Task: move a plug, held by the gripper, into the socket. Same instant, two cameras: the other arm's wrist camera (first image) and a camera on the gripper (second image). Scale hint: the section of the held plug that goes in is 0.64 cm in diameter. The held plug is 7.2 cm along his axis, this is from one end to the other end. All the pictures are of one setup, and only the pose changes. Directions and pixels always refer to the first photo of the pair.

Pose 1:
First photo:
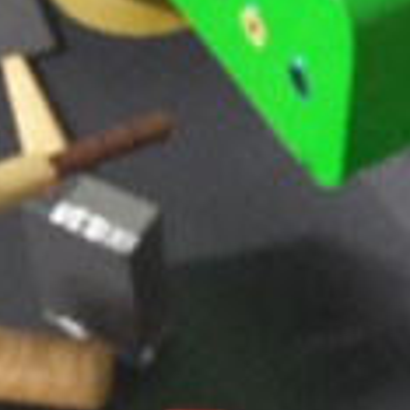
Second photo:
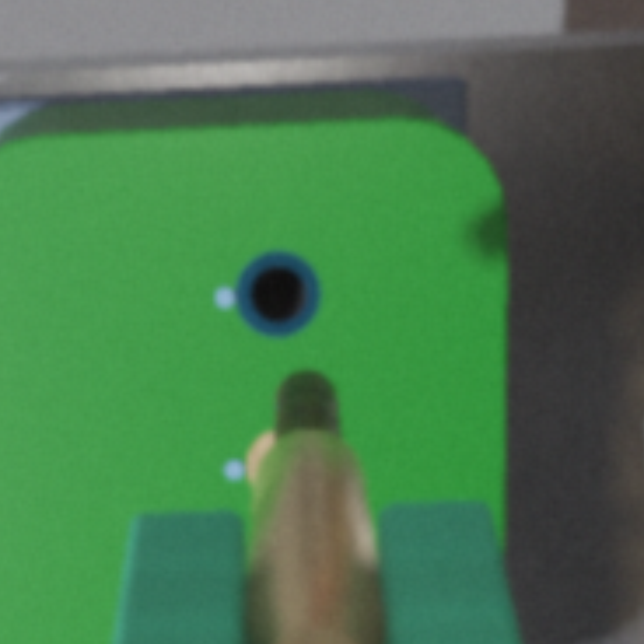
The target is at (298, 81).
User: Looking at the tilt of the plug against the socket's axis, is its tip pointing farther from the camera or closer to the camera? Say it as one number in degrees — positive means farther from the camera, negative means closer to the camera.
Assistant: 3
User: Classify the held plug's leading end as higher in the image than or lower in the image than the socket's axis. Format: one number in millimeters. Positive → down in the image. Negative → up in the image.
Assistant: -2.8
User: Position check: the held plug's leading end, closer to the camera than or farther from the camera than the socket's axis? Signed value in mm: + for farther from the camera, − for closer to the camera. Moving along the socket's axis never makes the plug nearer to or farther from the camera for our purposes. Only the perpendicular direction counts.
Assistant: 3.3
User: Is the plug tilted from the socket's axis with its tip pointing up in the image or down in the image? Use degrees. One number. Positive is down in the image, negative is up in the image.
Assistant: 2

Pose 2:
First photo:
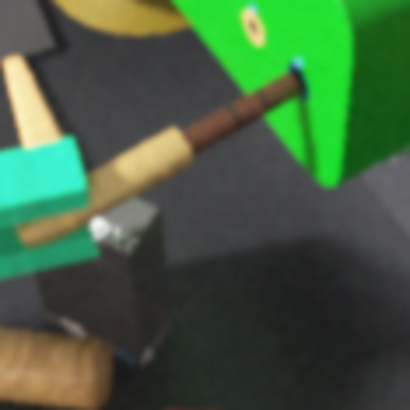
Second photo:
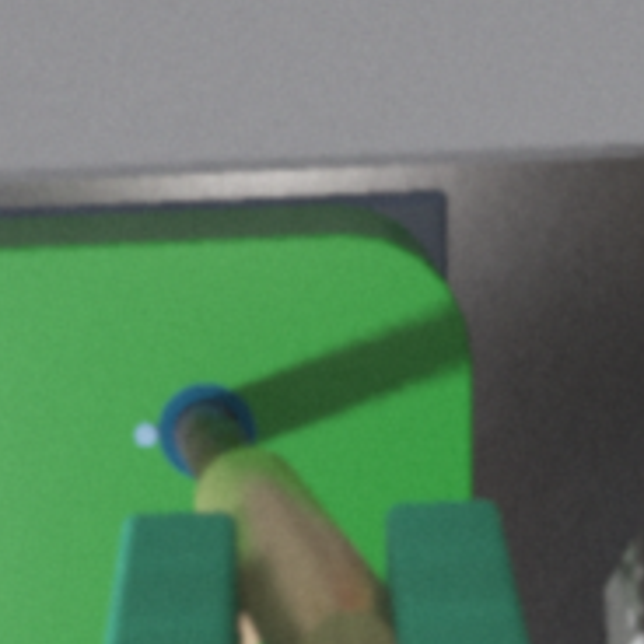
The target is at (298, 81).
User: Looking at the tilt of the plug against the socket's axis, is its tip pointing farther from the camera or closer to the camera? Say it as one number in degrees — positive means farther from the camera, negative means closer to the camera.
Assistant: -8
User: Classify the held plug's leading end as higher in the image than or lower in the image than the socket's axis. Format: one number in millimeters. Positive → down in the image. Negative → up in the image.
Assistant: 0.0
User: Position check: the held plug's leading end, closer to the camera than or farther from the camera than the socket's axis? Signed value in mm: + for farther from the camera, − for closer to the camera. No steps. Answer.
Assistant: -0.1
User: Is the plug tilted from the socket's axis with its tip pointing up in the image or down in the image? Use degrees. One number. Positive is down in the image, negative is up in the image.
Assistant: -6

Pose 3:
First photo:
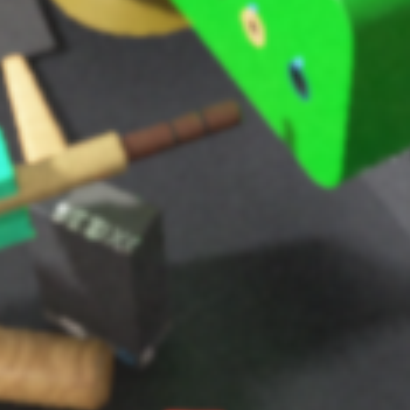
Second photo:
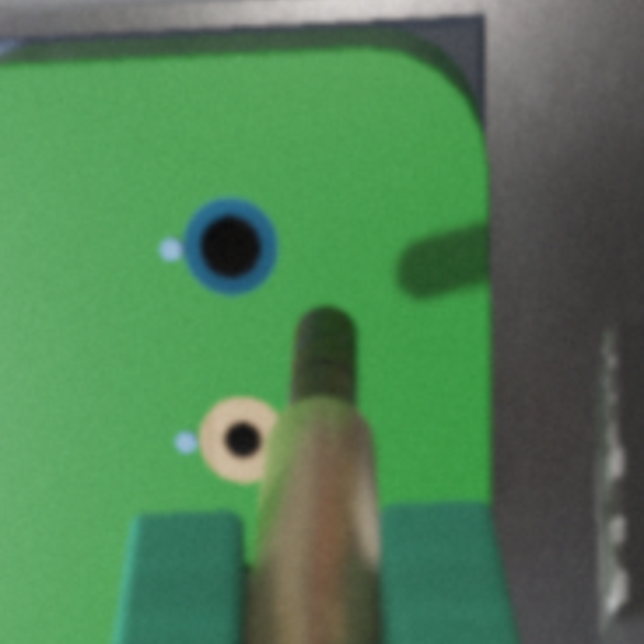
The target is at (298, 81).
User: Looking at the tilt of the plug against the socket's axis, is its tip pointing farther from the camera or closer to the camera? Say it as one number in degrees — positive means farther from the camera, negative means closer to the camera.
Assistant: -6
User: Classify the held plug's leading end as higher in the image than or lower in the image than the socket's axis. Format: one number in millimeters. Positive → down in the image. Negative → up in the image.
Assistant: 1.0
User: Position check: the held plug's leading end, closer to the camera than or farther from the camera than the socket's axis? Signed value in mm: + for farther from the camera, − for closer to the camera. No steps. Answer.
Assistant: 12.2
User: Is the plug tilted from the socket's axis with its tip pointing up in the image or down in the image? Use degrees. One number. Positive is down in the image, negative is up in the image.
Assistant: 4

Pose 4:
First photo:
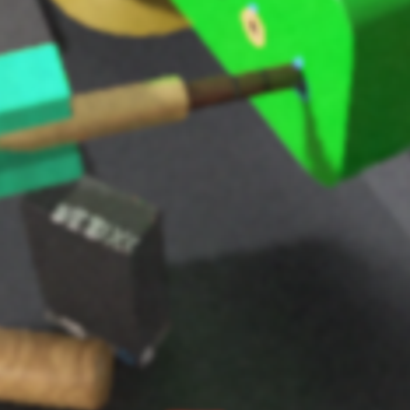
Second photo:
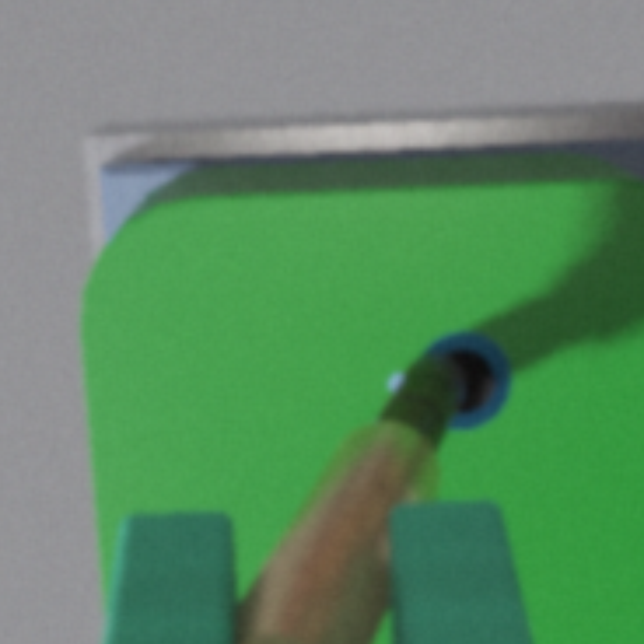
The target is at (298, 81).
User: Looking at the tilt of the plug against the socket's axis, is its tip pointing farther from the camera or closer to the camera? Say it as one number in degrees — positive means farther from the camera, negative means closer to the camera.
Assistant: 8
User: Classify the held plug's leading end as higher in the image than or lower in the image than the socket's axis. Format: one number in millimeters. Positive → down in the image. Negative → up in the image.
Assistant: -1.5
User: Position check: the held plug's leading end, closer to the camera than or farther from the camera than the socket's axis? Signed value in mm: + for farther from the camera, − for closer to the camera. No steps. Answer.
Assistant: -2.3
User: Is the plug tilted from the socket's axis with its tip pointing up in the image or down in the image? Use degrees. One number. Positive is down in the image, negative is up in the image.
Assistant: 10
